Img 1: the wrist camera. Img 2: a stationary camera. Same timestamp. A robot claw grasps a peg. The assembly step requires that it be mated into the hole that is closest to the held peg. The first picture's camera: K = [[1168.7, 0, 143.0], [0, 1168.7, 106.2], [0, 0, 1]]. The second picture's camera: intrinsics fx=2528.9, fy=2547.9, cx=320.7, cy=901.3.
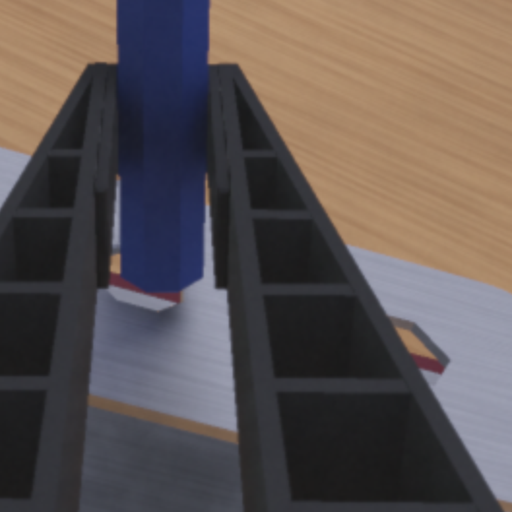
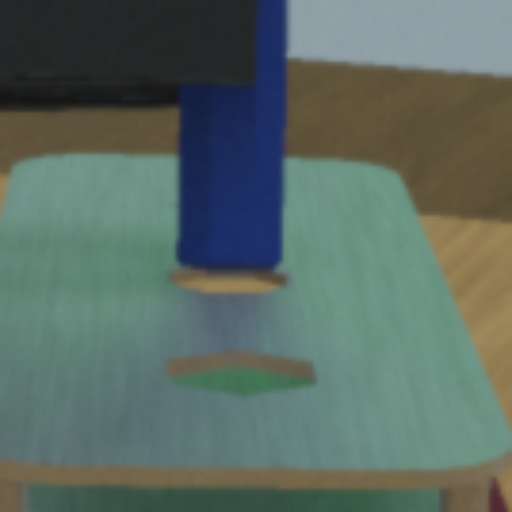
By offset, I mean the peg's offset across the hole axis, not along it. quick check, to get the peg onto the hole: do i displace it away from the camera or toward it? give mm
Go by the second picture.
away from the camera, 3.1 mm
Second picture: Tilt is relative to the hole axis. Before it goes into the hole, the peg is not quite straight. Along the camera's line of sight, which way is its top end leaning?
Away from the camera
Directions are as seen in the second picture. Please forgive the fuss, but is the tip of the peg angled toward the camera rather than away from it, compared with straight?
Yes
